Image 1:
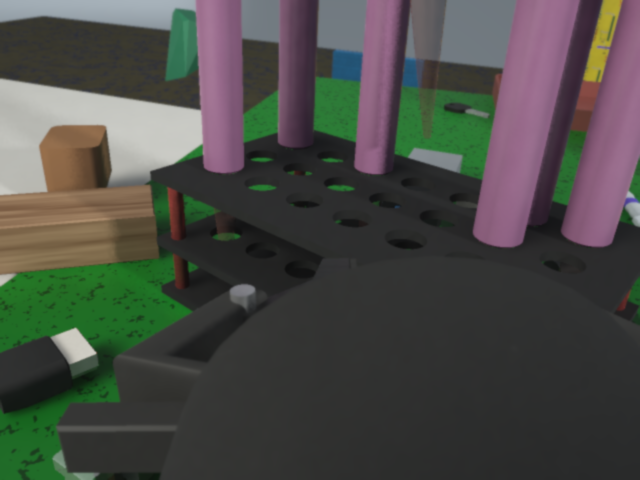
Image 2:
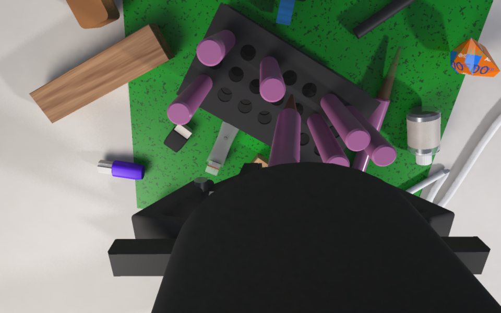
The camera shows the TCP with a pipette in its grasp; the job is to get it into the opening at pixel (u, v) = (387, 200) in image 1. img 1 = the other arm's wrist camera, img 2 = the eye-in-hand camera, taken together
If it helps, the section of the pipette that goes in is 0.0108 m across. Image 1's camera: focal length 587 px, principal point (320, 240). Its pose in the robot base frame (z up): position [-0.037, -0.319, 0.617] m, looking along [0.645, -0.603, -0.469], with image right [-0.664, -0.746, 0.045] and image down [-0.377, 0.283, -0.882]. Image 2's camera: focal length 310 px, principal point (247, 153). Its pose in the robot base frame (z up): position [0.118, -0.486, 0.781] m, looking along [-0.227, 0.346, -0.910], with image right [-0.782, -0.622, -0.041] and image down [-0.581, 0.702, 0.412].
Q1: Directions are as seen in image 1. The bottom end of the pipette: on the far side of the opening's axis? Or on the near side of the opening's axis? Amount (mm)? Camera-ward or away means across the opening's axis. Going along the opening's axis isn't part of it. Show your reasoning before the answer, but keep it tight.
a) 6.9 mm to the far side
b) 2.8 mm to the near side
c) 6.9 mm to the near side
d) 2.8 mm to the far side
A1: Image 1: leading end at (427, 137), opening at (387, 200)
Image 2: leading end at (291, 95), opening at (276, 98)
Let g be the gap along the axis, d the offset away from image 1's camera, and s the offset to the right in image 1
s ≈ 9.5 mm
In image 1 it looks 20.0 mm out along the axis: 0.92 g + 0.4 d - 0.01 s = 20.0
In image 2 it looks 0.1 mm out along the axis: 0.25 g - 0.95 d + 0.21 s = 0.1
Solving: g = 18.8 mm, d = 6.9 mm
So: a
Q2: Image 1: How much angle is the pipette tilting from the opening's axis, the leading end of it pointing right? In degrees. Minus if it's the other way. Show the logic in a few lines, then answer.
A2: Leading end at (427, 137)
30 mm back along its center line: (427, 34)
If it were straight, that would be at (441, 32)
The difference has a component of 13.1 px left
At about 3.66 px/mm, that's 13.1 / 3.66 = 3.6 mm
Its tail end leans asin(3.6 / 30) = 7° that way, so its leading end points right
So: +7
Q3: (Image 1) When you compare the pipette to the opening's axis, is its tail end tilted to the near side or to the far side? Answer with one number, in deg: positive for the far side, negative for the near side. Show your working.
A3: If it were straight, the pipette would be seen about 73° from end-on
It's seen about 69° from end-on
Its tail end leans 73 - 69 = 4° to the near side, so its leading end points to the far side
So: -4
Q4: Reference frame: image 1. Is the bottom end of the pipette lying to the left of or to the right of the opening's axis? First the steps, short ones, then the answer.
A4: Leading end at (427, 137), opening at (387, 200)
Gap along the axis ≈ 18.9 mm
Pushed straight in, it lands at (419, 194)
Its miss has a component of 30.8 px right
Scale that way ≈ 3.23 px/mm
Offset = 30.8 / 3.23 = 9.5 mm
So: Right
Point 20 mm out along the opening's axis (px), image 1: (394, 137)
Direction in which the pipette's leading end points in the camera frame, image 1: [0.08, 0.86, 0.51]
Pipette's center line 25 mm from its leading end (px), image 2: (290, 107)
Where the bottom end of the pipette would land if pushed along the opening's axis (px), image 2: (289, 89)
